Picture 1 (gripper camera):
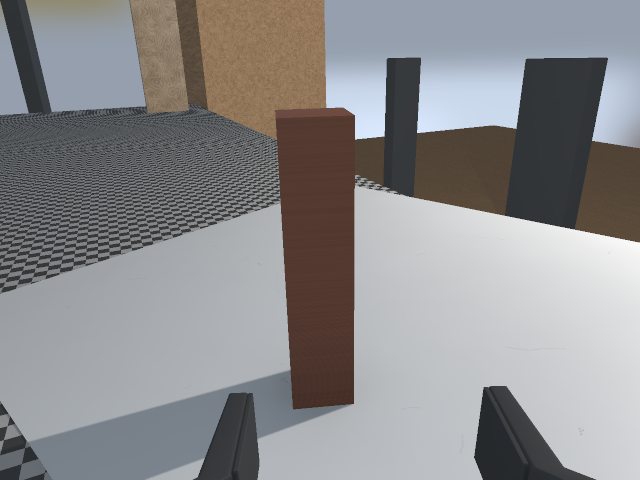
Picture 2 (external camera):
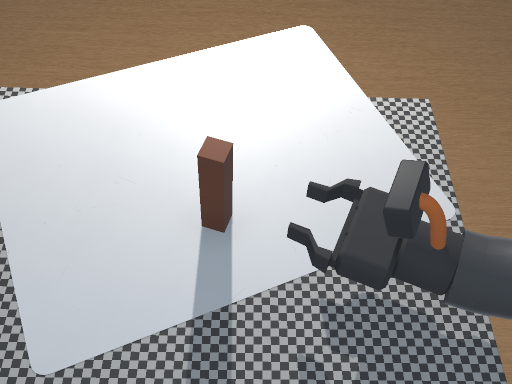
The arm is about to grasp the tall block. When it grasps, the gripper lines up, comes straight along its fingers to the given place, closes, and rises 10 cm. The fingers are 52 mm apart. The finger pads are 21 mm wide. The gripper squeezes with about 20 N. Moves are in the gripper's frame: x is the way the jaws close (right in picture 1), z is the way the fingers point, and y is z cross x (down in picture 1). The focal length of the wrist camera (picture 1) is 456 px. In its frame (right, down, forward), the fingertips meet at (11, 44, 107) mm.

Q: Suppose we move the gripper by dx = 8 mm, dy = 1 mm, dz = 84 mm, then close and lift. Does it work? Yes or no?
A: No
